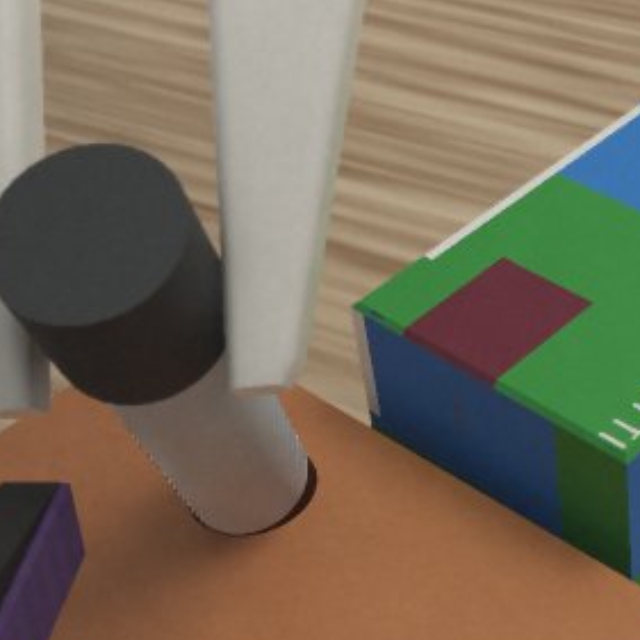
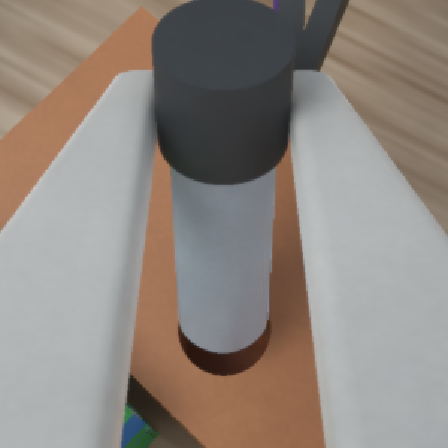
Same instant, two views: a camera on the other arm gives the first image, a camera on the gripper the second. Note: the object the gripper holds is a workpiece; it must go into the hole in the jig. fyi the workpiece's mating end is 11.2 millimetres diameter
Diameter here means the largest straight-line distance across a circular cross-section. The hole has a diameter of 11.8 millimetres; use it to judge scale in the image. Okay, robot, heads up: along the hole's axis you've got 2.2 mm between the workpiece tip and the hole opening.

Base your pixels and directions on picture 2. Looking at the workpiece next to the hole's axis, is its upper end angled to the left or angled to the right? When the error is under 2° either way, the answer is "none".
none

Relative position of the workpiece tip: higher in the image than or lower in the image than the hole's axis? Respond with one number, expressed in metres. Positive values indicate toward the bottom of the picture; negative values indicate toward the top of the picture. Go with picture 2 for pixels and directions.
-0.001

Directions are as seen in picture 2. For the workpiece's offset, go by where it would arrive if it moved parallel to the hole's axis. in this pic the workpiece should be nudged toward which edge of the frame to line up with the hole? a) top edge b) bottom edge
b

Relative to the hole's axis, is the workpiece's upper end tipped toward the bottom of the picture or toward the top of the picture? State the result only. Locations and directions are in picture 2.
up
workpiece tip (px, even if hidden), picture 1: (248, 477)
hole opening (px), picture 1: (252, 487)
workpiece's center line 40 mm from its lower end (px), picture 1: (111, 271)
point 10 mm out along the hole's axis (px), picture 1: (232, 407)
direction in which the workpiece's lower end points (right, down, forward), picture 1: [0.05, 0.46, 0.89]
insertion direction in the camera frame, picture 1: [0.05, 0.78, 0.62]
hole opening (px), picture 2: (224, 328)
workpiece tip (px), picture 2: (223, 317)
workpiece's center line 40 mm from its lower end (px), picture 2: (223, 83)
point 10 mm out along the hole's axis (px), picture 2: (222, 313)
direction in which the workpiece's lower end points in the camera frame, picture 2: [-0.01, 0.72, 0.70]
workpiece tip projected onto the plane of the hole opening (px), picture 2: (223, 321)
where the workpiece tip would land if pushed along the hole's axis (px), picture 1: (252, 494)

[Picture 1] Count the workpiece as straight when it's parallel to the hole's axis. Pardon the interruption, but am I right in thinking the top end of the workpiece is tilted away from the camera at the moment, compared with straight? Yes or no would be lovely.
No

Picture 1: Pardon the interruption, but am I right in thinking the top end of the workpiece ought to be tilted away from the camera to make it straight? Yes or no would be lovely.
Yes
